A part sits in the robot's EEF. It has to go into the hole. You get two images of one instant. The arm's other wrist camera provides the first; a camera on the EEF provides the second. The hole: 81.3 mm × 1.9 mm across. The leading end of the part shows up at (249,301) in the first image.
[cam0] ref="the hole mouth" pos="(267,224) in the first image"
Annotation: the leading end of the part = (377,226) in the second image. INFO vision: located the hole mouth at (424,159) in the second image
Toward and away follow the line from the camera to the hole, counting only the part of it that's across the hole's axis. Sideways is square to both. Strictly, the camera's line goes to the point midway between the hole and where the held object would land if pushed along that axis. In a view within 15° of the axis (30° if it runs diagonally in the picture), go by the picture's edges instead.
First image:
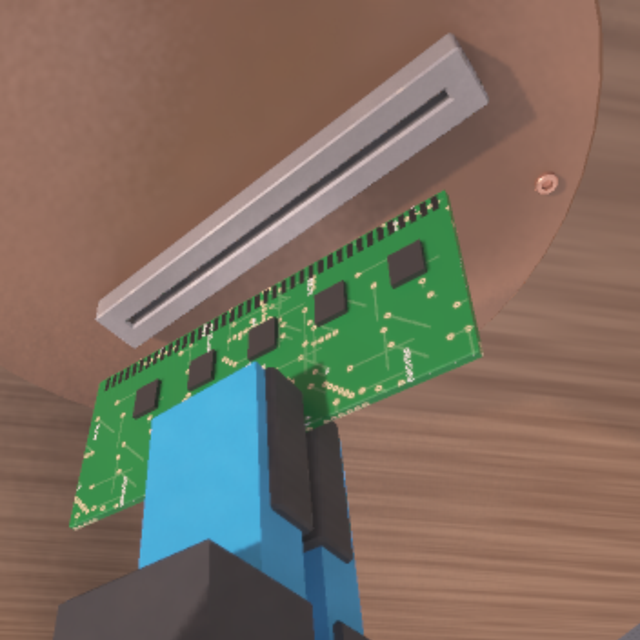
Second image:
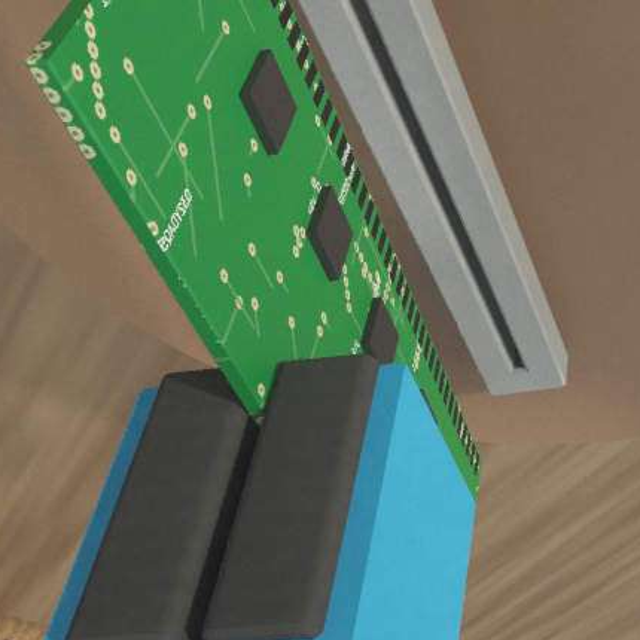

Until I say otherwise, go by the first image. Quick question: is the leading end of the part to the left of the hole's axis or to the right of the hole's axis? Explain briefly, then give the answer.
Leading end at (249,301), hole at (267,224)
Gap along the axis ≈ 18.6 mm
Pushed straight in, it lands at (248,242)
Its miss has a component of 20.1 px left
Scale that way ≈ 4.91 px/mm
Offset = 20.1 / 4.91 = 4.1 mm
Answer: left

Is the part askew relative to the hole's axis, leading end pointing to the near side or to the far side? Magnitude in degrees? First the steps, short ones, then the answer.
If it were straight, the part would be seen about 40° from end-on
It's seen about 42° from end-on
Its rear end leans 42 - 40 = 2° to the far side, so its leading end points to the near side
Answer: 2° to the near side

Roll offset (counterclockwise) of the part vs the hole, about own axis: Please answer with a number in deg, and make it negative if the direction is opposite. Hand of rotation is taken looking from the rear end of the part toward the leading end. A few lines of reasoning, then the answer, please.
Across its leading end, its midline runs from (108,380) to (436,198)
Matched to the hole, that would run from (114,384) to (431,190)
So it's rolled about 3° clockwise
Answer: -3

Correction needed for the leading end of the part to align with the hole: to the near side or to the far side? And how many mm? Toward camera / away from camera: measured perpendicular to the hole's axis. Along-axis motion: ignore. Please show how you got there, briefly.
The first image: leading end at (249,301), hole at (267,224)
The second image: leading end at (377,226), hole at (424,159)
Let g be the gap along the axis, d the offset away from the first image's camera, and s the offset to the right in the first image
s ≈ -4.1 mm
In the first image it looks 13.8 mm out along the axis: 0.57 g + 0.82 d + 0.02 s = 13.8
In the second image it looks 8.3 mm out along the axis: 0.64 g - 0.11 d + 0.76 s = 8.3
Solving: g = 18.5 mm, d = 4.0 mm
Answer: 4.0 mm to the near side

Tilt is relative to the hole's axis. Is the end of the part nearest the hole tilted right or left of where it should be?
right

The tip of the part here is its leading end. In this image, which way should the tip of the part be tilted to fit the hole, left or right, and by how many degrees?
Left, 3 degrees
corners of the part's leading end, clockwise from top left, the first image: (105,378), (434,194), (438,201), (111,382)
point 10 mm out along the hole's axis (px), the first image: (269,255)
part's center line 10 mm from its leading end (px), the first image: (247,339)
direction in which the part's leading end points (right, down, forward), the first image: [0.03, -0.79, 0.61]
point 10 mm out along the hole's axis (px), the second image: (413,212)
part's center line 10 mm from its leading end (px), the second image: (359,286)
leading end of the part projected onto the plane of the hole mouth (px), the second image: (402,121)

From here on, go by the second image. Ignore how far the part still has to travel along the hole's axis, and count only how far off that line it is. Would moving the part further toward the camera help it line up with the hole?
No

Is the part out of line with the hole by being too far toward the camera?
Yes
